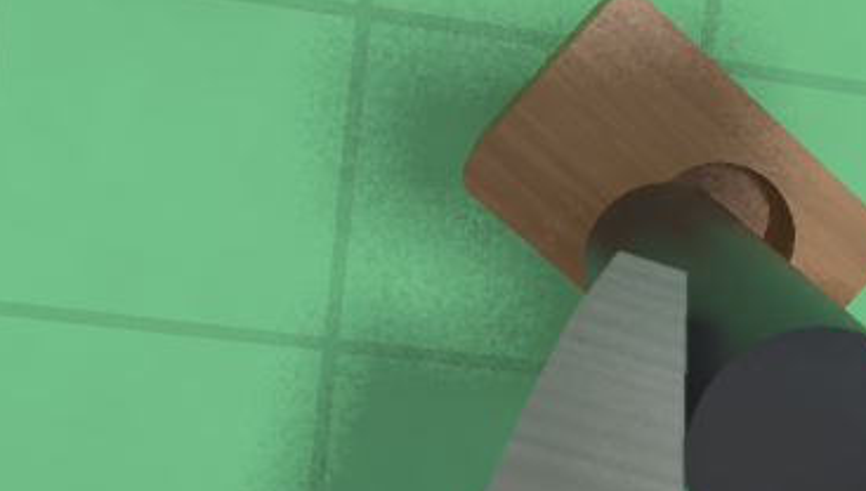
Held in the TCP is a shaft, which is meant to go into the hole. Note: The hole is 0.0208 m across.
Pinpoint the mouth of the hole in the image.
[719, 238]
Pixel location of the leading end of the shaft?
[664, 262]
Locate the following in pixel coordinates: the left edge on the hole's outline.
[641, 240]
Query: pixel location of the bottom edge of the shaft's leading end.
[665, 340]
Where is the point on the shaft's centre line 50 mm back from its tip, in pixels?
[763, 388]
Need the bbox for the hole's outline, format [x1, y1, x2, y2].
[642, 162, 794, 313]
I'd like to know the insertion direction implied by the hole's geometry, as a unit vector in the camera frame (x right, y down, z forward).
[-0.15, -0.20, 0.97]
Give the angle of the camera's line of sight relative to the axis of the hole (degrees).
12 deg
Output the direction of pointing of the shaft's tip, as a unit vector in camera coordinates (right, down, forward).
[-0.24, -0.23, 0.94]
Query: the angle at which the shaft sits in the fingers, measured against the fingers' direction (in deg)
21 deg
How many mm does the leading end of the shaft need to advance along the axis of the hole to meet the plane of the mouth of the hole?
Unclear when looking along the axis: roughly 12 to 31 mm. A look from the side would settle it.
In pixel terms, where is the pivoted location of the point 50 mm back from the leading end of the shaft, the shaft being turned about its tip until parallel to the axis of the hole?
[708, 374]
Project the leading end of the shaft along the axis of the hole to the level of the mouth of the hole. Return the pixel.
[655, 240]
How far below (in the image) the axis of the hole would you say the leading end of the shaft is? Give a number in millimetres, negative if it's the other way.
0
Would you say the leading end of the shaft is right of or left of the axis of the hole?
left
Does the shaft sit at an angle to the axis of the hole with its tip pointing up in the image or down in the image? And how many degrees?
up, 2 deg
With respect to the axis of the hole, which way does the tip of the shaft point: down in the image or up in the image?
up
